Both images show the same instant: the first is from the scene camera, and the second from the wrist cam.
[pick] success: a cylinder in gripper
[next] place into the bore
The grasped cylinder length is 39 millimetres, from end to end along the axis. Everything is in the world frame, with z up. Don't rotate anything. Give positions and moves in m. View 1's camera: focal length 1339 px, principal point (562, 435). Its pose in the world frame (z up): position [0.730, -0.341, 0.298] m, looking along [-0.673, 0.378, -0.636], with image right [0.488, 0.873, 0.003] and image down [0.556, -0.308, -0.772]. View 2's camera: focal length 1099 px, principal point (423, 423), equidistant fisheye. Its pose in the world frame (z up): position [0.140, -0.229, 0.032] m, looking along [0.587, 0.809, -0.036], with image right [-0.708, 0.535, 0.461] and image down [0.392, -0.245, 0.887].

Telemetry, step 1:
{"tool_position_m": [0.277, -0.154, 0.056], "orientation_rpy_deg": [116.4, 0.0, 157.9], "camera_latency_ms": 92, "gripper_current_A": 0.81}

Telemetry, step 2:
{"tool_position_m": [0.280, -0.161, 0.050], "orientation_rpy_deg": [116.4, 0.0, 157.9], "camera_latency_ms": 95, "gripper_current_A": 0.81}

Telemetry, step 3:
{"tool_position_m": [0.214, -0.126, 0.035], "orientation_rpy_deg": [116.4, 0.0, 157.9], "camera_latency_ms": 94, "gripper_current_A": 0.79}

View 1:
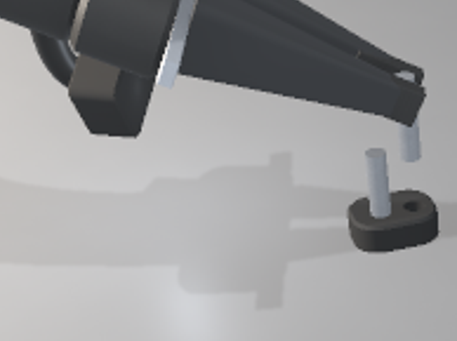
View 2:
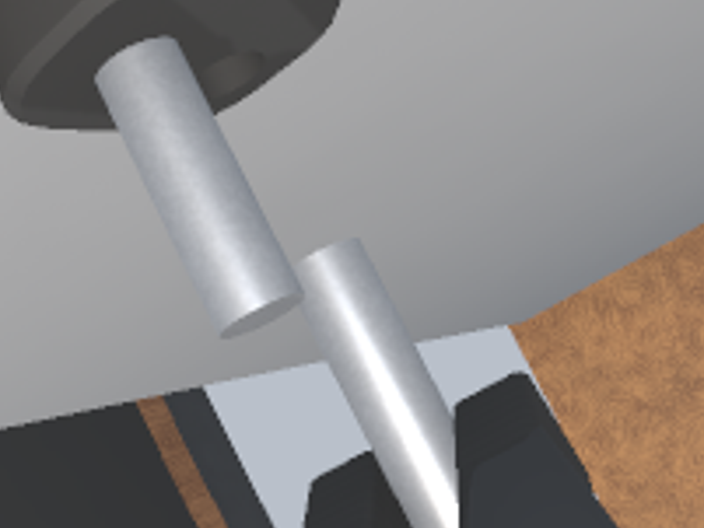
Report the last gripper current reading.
0.79 A
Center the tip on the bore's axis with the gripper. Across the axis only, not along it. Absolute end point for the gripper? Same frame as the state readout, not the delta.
[0.214, -0.126, 0.035]
